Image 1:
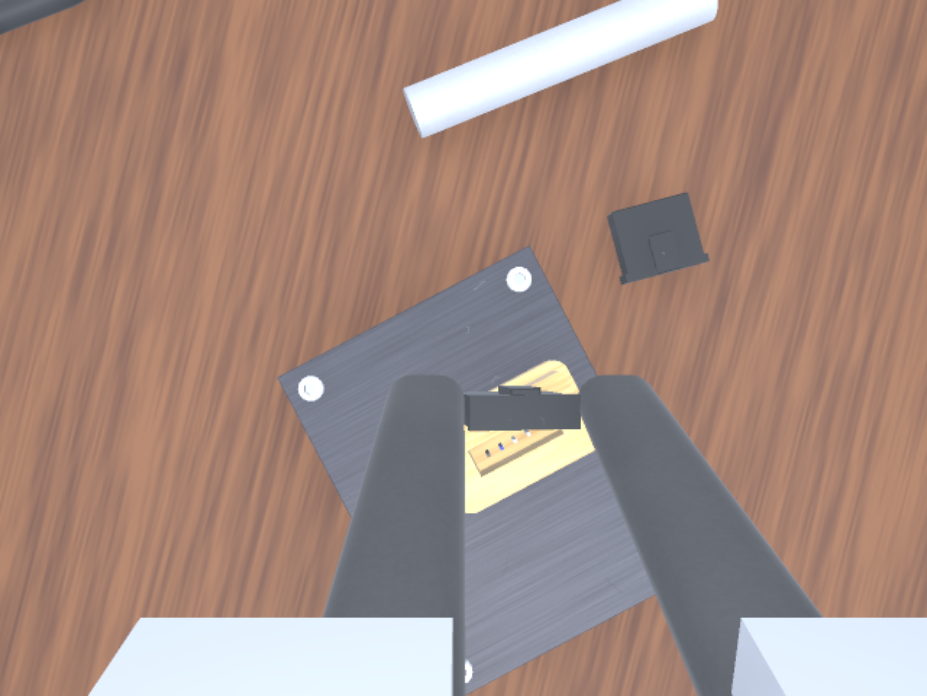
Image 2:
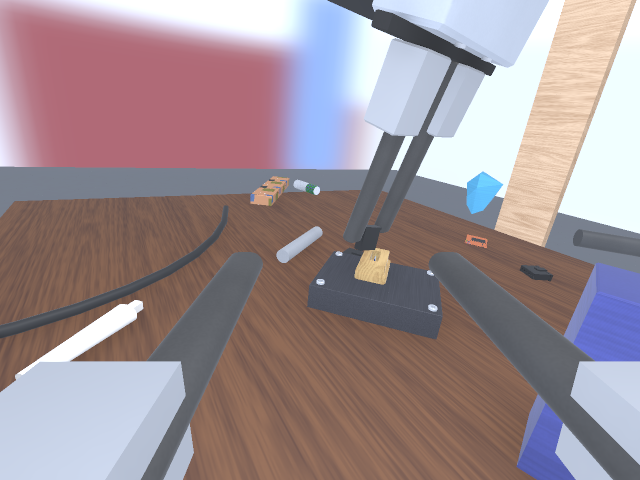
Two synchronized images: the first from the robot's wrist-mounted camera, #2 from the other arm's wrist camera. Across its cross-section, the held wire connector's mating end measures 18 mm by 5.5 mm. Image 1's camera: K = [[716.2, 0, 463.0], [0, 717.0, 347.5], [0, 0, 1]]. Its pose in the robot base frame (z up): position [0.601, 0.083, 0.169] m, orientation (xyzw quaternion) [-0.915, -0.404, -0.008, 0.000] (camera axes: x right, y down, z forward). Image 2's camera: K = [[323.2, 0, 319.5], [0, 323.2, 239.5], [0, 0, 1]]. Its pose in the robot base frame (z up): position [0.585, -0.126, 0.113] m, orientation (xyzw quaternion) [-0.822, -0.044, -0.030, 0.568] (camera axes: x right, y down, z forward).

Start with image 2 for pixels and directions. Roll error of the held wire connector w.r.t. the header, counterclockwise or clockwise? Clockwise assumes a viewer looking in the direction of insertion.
Clockwise
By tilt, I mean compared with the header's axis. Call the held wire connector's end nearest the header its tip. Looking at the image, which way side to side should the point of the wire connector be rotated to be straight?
Right
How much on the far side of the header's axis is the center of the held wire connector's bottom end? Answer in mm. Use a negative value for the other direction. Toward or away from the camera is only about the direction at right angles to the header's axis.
+1.5
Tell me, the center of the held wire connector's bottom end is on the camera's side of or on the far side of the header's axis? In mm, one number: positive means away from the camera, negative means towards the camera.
+1.5
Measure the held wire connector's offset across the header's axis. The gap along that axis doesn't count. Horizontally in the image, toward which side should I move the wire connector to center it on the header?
The right.
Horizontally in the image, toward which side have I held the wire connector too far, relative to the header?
The left.
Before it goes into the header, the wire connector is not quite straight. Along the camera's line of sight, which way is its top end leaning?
Away from the camera
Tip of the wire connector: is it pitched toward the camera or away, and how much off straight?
Toward, 9°
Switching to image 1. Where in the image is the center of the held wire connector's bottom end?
(502, 405)
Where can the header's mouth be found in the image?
(515, 442)
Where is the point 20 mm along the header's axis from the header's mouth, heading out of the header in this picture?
(526, 458)
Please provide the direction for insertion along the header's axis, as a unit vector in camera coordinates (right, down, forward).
[-0.01, -0.01, 1.00]
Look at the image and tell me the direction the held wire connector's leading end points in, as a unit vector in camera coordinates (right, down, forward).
[-0.19, 0.01, 0.98]
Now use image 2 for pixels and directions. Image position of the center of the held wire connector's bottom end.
(364, 249)
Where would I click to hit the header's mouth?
(375, 255)
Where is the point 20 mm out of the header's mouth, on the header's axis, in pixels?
(380, 228)
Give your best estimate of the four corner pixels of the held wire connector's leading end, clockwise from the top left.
(354, 248), (368, 247), (375, 249), (360, 251)
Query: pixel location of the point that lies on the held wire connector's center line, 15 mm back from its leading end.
(370, 228)
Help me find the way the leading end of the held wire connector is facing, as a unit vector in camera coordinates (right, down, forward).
[-0.21, 0.95, 0.21]
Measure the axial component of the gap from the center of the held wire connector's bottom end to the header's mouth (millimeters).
2.7 mm
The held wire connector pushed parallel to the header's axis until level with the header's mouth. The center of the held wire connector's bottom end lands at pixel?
(364, 252)
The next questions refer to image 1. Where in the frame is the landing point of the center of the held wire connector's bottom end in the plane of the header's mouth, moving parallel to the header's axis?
(501, 404)
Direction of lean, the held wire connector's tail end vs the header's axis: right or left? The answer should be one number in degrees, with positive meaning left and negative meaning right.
-10
